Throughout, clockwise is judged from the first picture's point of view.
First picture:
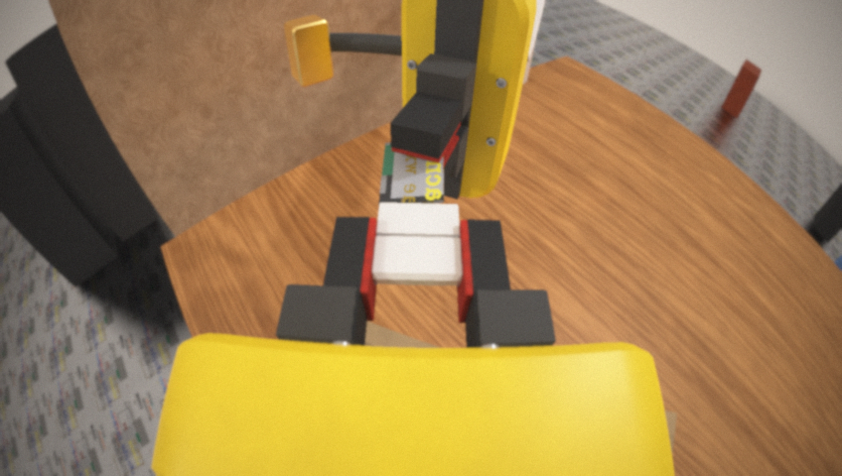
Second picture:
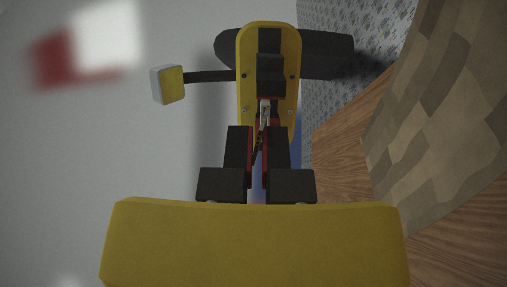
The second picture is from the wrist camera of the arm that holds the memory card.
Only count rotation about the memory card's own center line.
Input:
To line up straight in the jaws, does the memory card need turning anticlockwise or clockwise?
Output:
clockwise
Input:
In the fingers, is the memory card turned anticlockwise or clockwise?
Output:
anticlockwise
